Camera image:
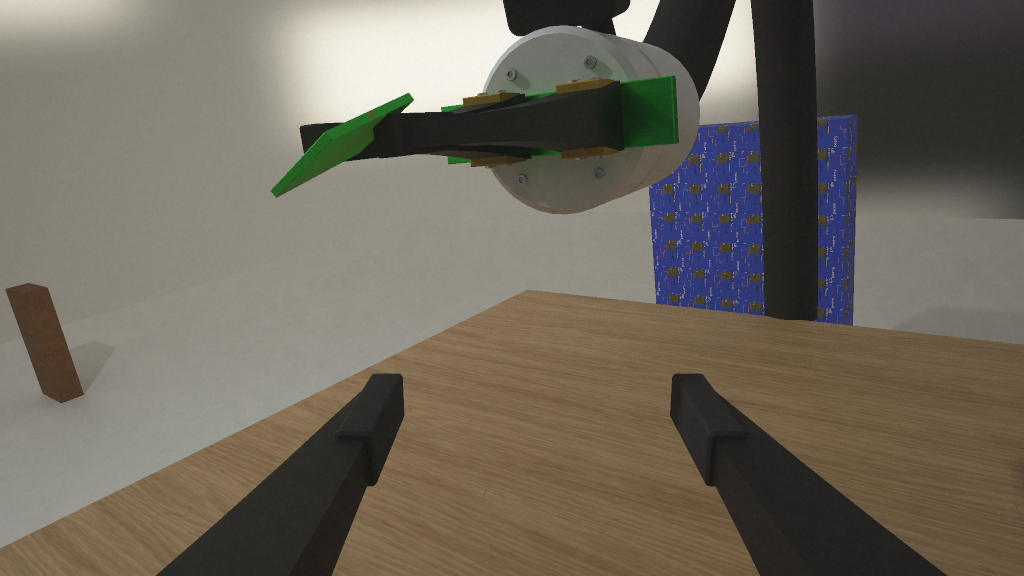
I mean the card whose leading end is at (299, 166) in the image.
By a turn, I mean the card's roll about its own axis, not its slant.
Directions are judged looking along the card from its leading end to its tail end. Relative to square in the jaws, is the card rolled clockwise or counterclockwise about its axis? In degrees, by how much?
Counterclockwise, 28°
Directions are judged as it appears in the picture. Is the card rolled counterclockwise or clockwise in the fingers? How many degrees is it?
Counterclockwise, 28°
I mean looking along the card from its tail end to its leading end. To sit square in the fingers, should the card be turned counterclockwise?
Yes
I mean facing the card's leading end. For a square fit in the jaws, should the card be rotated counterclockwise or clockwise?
Clockwise
